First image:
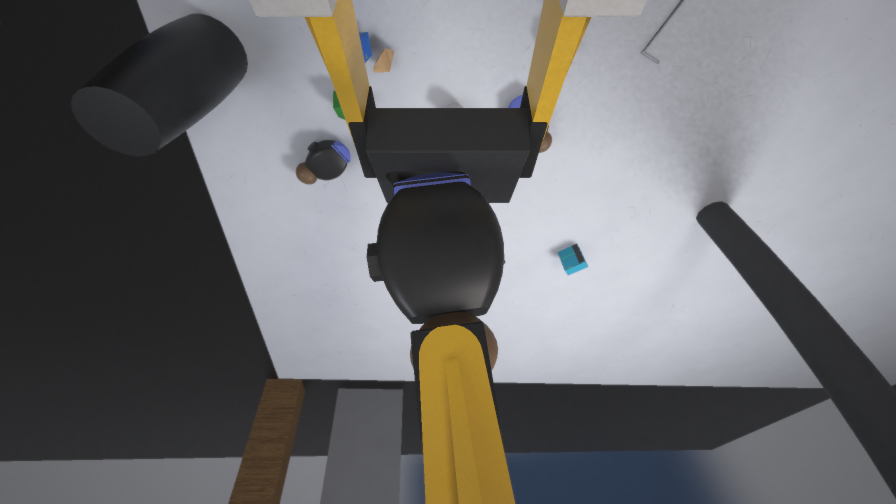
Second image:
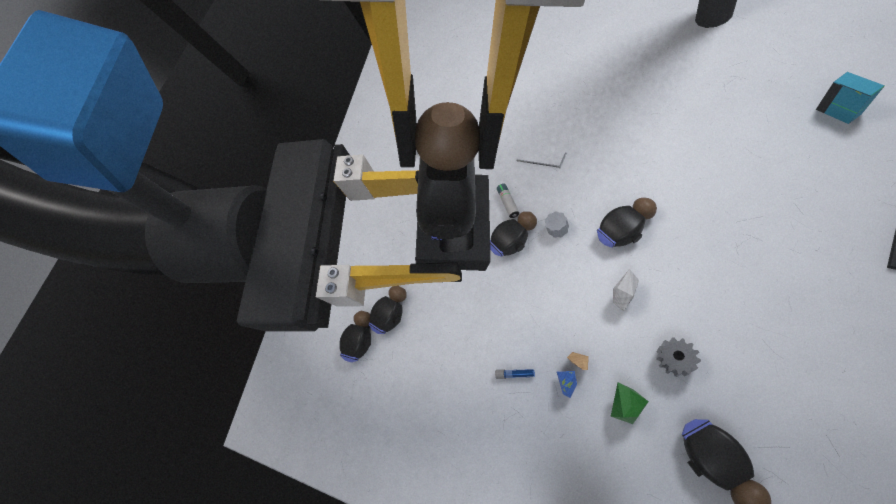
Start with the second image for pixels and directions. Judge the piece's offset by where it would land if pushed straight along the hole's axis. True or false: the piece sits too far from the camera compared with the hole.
True

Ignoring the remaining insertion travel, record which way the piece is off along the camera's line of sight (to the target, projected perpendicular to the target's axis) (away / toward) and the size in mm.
Away, 0.6 mm

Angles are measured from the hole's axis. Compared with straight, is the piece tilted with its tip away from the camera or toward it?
It's tilted with its tip toward the camera.

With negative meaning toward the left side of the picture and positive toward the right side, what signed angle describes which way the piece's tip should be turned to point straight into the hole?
-4.2°

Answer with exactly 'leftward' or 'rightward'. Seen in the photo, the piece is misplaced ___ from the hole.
leftward
